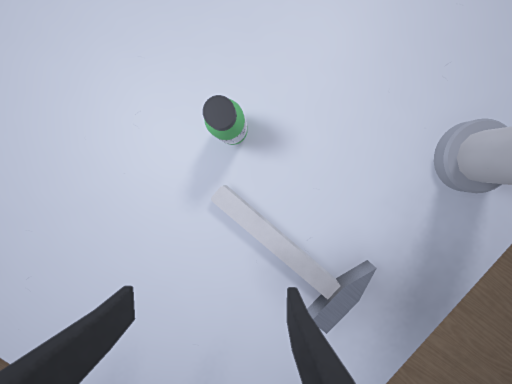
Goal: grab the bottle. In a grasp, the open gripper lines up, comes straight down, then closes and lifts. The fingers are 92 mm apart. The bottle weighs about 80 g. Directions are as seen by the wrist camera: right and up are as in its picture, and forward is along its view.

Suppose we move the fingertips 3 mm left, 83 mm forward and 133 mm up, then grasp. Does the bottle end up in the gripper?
Yes.

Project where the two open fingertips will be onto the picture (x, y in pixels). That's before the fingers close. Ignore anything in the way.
(175, 122) and (272, 122)

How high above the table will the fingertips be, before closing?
86 mm

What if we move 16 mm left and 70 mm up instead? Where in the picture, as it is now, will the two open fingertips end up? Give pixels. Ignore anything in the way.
(107, 188) and (259, 189)

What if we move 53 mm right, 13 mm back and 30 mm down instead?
(219, 368) and (387, 370)
